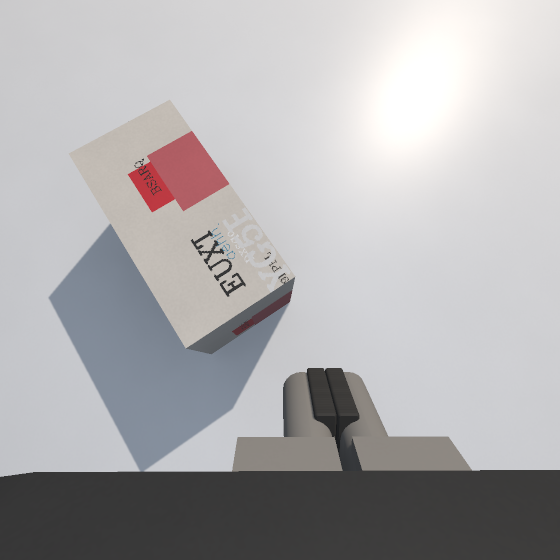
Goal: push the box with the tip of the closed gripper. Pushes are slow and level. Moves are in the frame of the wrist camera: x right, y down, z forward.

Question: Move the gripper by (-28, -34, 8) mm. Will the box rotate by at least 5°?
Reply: No.
